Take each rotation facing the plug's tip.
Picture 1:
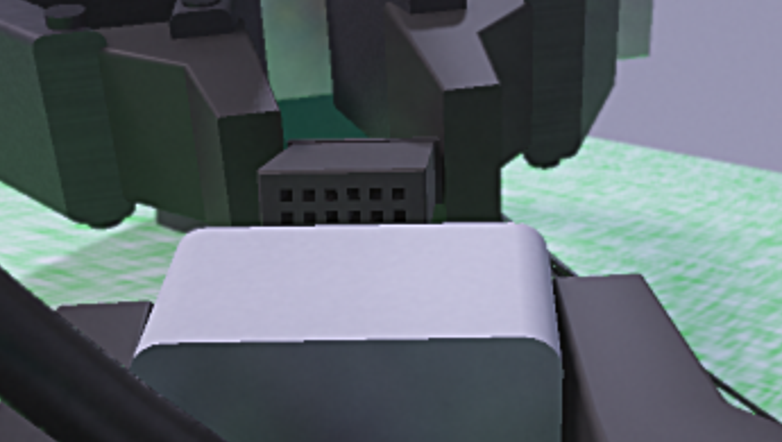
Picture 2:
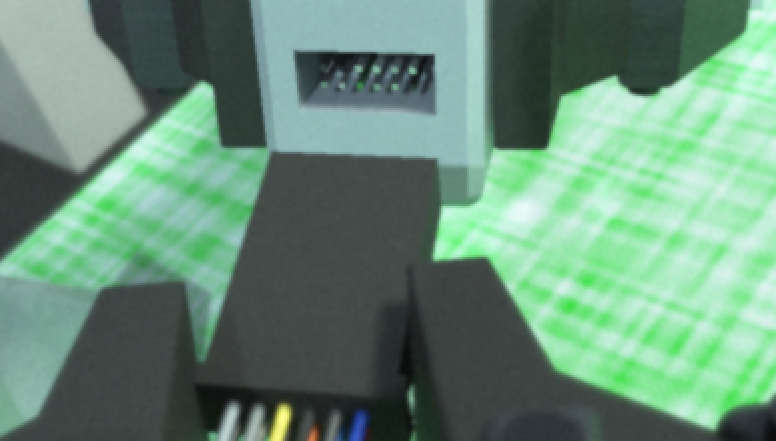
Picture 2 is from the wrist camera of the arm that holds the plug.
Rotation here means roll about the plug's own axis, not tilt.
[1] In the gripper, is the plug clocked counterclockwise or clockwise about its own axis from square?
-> clockwise

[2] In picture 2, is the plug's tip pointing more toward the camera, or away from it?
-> away
